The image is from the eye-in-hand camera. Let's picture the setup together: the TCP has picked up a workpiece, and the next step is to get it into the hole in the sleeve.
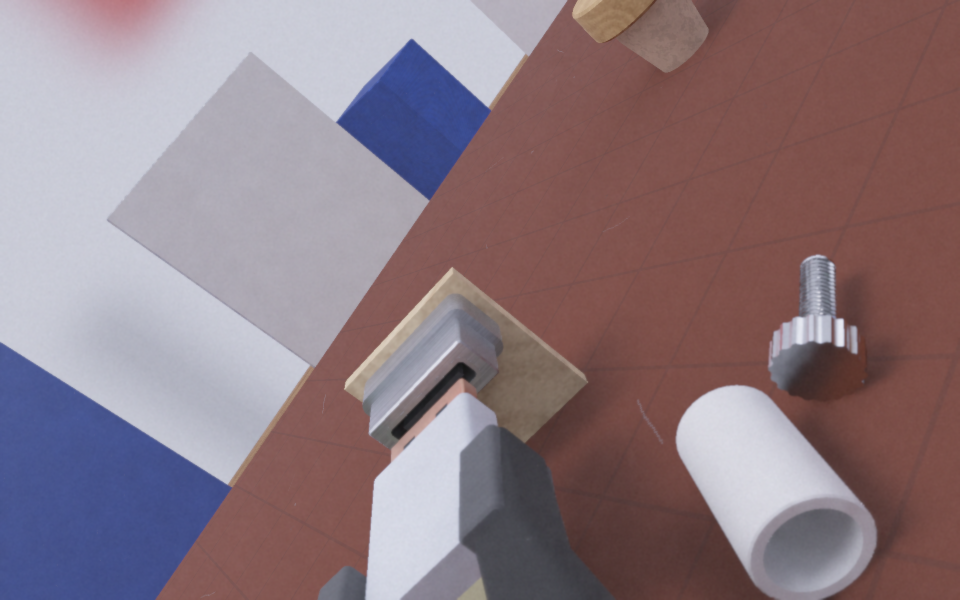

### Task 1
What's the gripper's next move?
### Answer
It's lined up and straight, so slide it straight in.
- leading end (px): [433, 419]
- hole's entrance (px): [433, 403]
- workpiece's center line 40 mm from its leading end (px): [438, 550]
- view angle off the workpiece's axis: 31 degrees
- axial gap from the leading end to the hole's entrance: 6 mm
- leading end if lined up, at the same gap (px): [433, 419]
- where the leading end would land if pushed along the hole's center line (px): [432, 404]
